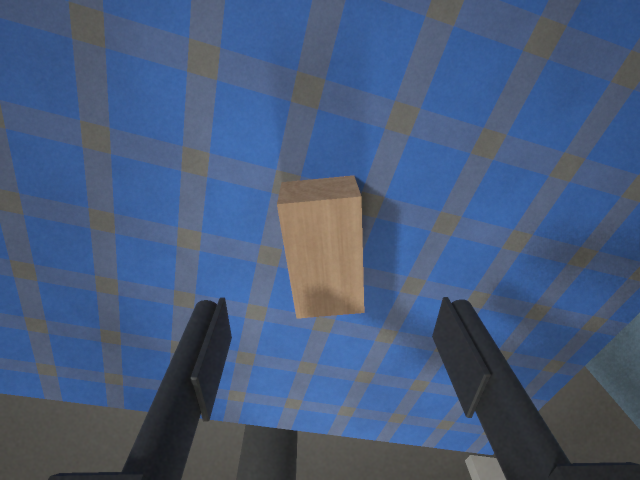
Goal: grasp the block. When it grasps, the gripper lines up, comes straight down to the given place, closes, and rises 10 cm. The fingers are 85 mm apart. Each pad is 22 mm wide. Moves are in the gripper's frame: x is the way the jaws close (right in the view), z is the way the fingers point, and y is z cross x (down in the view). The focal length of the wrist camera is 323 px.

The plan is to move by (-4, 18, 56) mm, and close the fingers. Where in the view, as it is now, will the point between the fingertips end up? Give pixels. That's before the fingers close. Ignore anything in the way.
(319, 272)

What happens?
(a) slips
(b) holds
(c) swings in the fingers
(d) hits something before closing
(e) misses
b

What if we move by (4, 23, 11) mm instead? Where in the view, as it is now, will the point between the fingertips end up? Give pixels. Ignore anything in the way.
(339, 337)

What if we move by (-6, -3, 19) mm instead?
(317, 282)

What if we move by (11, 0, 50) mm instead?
(348, 251)

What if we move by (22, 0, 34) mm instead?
(373, 268)
